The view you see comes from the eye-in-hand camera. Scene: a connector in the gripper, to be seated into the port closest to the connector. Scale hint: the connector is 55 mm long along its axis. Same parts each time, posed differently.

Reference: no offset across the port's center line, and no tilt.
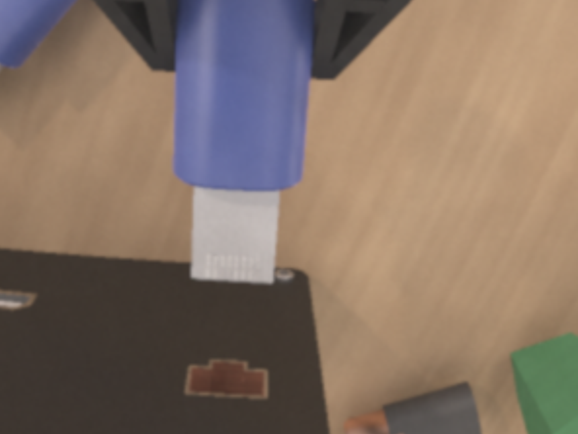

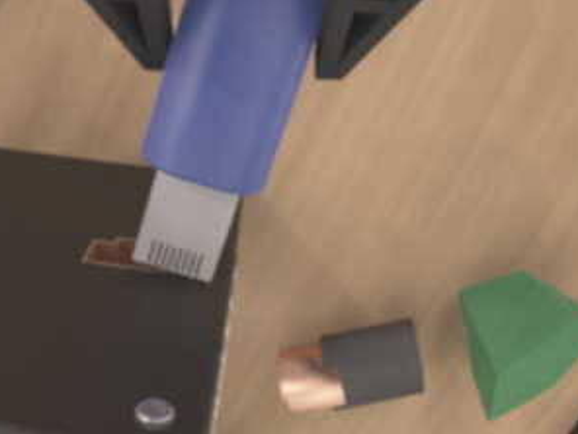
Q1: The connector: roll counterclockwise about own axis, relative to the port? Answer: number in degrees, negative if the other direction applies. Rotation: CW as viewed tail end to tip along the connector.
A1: 2
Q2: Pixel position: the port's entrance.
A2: [128, 256]

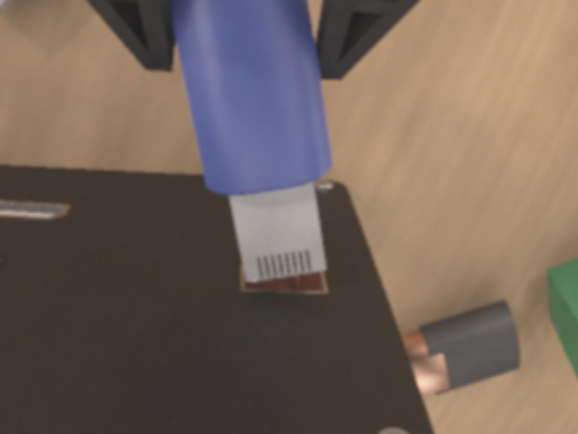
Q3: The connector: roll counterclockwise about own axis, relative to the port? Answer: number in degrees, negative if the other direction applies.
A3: -1
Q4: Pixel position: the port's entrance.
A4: [283, 279]
